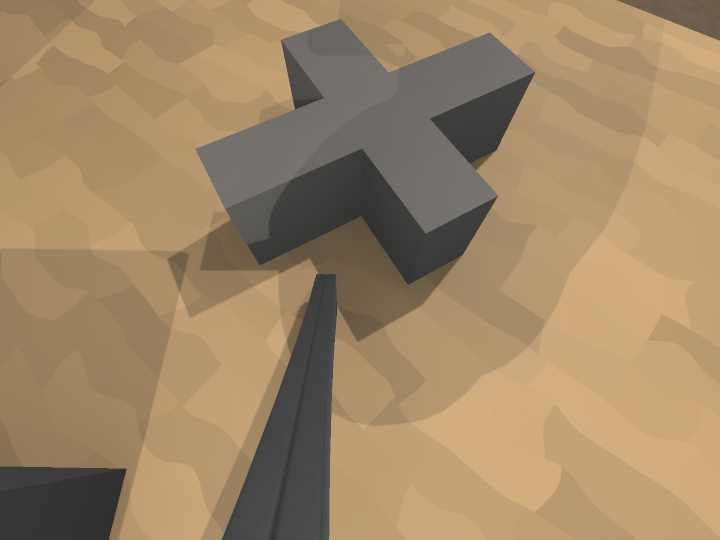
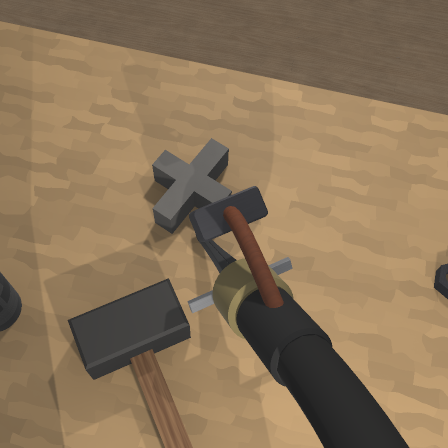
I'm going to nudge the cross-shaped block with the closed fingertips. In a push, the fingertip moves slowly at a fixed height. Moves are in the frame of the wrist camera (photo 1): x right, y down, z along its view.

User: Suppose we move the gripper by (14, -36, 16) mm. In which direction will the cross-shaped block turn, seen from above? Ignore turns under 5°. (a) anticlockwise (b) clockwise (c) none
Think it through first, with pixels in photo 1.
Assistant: The push goes from (327, 291) to (369, 187).
In photo 1, it goes mostly up.
The center of mass is at (373, 149). Projected to the push's height, it's at (372, 172).
The push's line passes through the center of mass.
Pushing up, through the center of mass, slides it with almost no turn.
Answer: c
